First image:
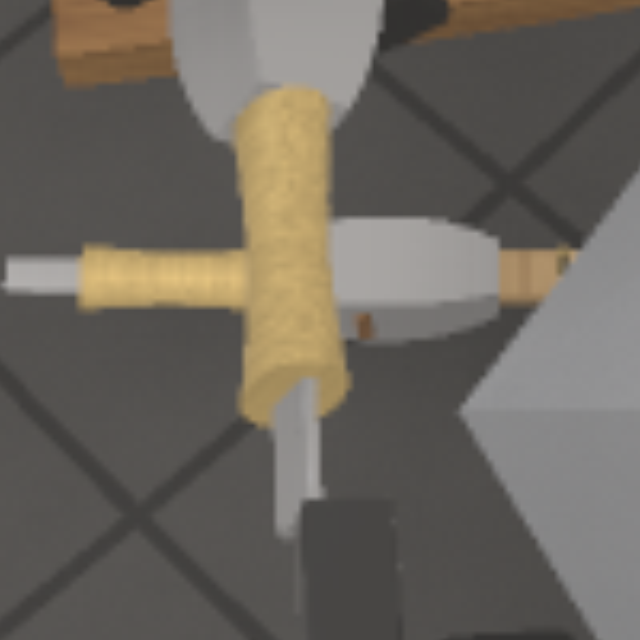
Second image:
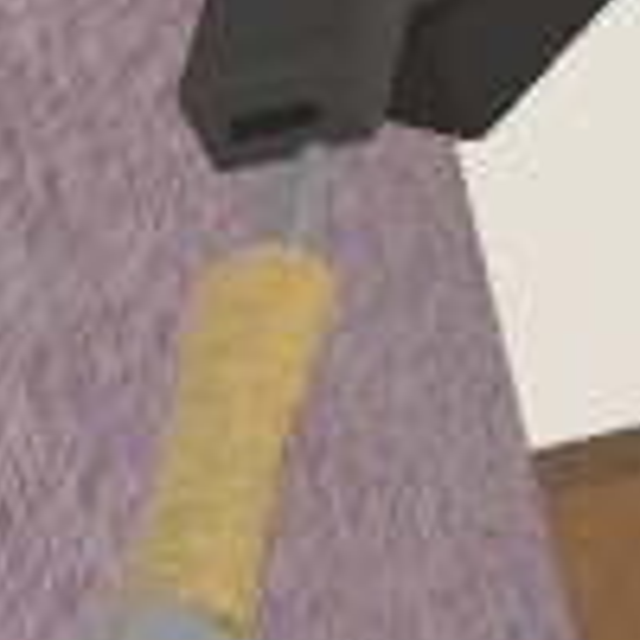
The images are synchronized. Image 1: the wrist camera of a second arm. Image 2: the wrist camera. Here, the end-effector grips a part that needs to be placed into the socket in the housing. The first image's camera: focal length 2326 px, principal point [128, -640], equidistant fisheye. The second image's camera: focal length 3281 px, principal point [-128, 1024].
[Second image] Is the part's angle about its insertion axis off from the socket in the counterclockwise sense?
Yes.

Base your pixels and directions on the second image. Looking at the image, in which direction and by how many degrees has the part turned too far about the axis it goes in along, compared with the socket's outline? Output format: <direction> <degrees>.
counterclockwise 28

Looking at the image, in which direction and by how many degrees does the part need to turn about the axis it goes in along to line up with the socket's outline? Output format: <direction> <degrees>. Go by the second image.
clockwise 28

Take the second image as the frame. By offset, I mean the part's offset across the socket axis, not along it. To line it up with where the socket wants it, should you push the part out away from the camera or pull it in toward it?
Pull in

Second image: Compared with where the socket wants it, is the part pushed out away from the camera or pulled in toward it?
Pushed out

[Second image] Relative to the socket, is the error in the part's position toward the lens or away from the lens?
Away from the lens

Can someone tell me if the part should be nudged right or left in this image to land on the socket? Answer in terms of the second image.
It should be nudged left.

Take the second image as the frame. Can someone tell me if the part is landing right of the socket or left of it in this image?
It's landing right of it.
